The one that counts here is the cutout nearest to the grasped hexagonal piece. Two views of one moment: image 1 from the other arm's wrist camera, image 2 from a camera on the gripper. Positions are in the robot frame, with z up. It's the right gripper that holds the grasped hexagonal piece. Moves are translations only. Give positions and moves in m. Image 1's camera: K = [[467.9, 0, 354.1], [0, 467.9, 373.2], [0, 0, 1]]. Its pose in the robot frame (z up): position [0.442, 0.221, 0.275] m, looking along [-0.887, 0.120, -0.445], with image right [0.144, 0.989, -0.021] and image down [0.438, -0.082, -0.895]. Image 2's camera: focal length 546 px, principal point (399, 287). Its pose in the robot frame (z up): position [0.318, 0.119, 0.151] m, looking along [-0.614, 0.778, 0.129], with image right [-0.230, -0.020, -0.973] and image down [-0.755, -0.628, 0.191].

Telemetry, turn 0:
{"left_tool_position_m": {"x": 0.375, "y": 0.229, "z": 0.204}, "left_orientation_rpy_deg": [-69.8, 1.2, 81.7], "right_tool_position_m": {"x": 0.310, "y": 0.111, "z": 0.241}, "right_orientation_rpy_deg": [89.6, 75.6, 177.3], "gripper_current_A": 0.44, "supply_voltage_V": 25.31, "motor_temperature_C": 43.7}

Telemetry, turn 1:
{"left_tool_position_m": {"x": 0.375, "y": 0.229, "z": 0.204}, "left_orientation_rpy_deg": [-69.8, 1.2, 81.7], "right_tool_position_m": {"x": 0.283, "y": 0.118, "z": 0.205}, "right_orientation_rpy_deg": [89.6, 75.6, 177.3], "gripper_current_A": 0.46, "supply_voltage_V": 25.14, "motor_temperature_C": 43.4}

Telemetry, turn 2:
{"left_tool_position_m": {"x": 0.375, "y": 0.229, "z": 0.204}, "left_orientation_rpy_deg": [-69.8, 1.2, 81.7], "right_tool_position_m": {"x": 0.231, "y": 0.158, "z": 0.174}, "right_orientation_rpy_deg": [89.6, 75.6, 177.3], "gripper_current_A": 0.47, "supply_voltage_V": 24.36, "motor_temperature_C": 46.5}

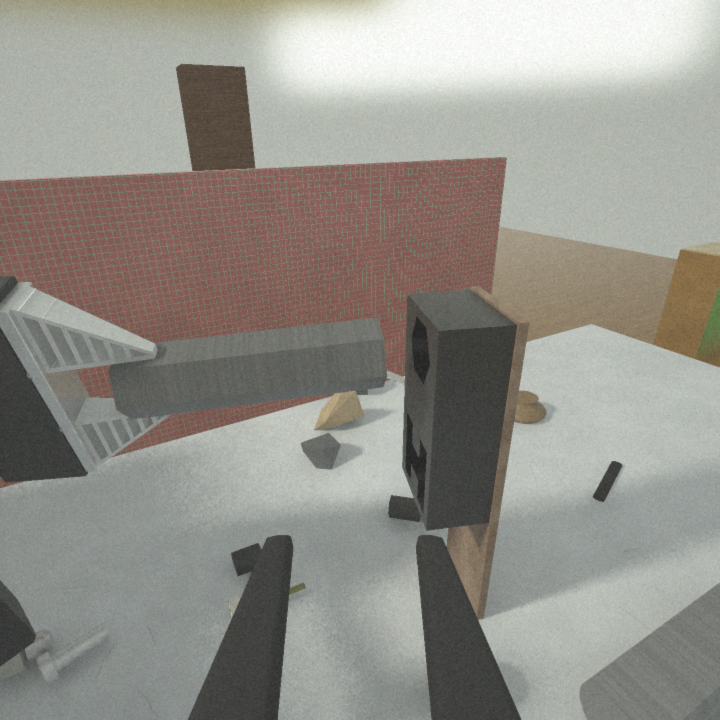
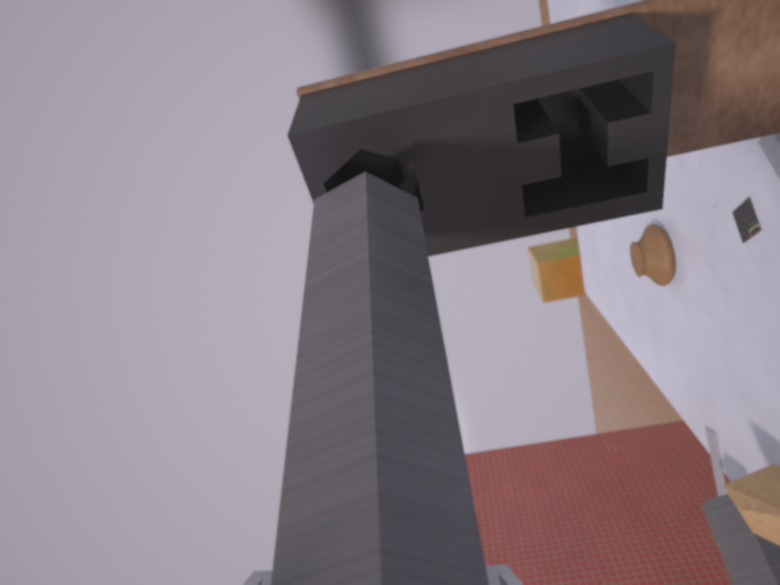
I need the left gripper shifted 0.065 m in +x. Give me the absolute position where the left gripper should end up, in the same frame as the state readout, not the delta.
{"x": 0.440, "y": 0.229, "z": 0.204}
